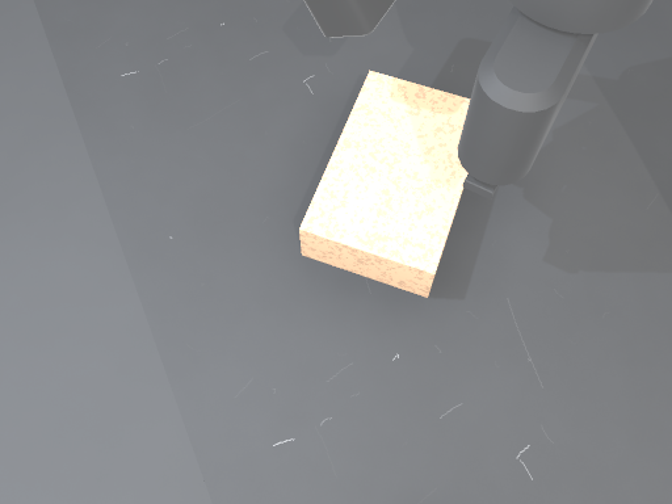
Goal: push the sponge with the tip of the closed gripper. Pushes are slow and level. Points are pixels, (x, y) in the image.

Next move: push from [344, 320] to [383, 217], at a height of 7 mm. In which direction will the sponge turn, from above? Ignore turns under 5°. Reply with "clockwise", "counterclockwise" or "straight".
straight
